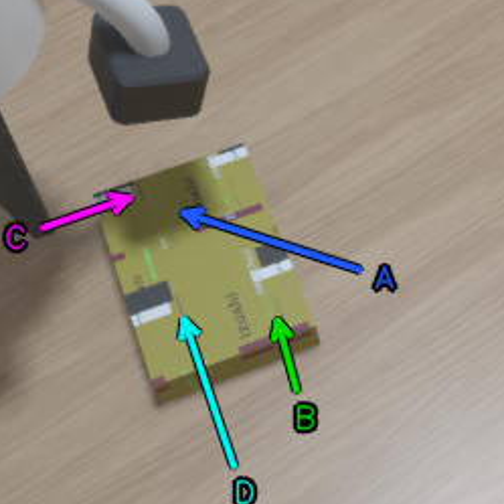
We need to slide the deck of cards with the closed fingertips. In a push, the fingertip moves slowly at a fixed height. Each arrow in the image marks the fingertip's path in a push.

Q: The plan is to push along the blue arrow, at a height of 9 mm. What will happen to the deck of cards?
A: It slides, and turns counterclockwise by about 30° (seen from above).
